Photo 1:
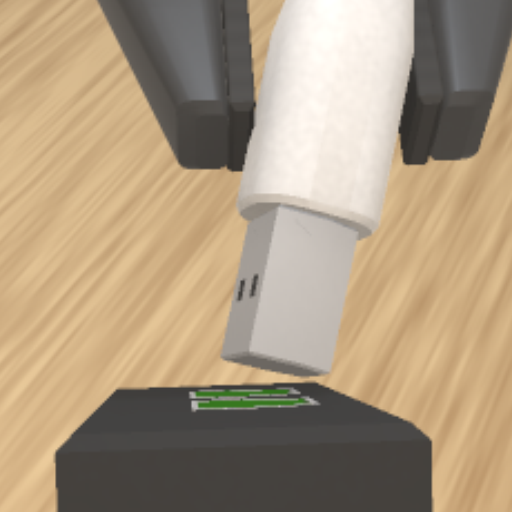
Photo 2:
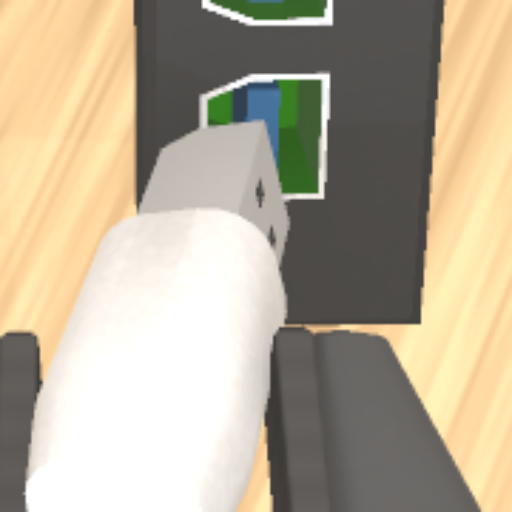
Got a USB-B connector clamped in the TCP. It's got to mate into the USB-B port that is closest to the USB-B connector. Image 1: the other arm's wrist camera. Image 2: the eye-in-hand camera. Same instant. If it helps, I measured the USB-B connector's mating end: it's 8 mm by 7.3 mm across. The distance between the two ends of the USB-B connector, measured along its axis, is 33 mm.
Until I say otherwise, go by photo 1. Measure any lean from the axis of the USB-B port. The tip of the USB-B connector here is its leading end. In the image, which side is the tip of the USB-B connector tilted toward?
Left
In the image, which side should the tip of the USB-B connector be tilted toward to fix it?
Right
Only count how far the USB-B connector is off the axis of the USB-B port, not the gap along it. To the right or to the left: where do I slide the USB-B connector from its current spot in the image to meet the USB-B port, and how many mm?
To the left, 3 mm
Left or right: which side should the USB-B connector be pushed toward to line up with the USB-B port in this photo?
left
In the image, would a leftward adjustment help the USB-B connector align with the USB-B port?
Yes
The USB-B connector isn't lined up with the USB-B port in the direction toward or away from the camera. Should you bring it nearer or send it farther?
Nearer
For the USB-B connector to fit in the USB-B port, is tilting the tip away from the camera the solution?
Yes
